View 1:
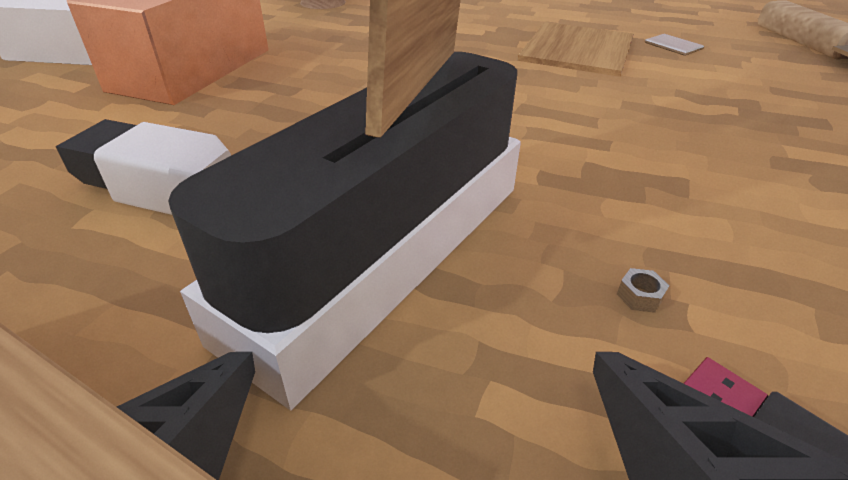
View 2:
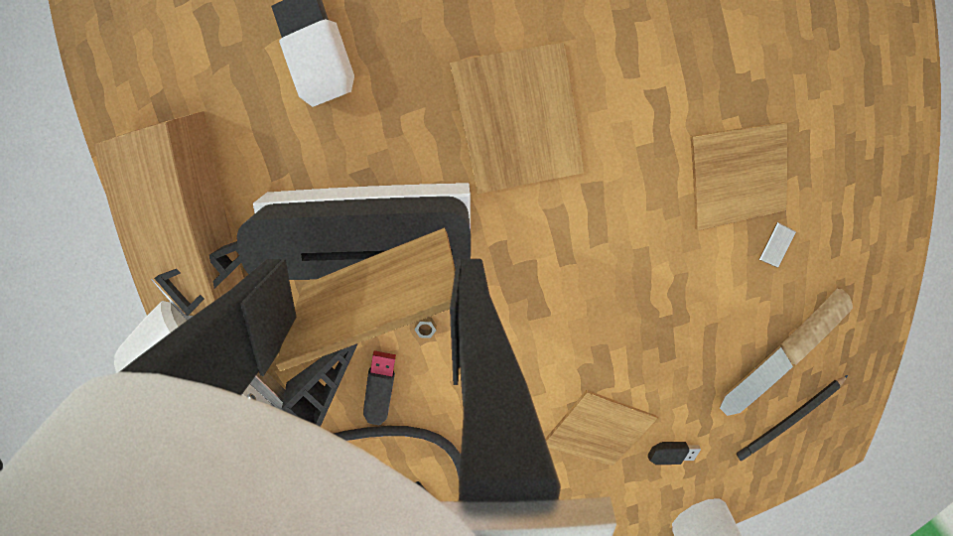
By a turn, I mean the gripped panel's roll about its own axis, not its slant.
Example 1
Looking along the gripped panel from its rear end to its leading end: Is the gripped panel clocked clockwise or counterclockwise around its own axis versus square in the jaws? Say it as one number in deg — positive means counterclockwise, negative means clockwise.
+19
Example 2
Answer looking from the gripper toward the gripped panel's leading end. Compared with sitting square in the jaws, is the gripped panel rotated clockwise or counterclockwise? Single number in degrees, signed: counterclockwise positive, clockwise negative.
+19
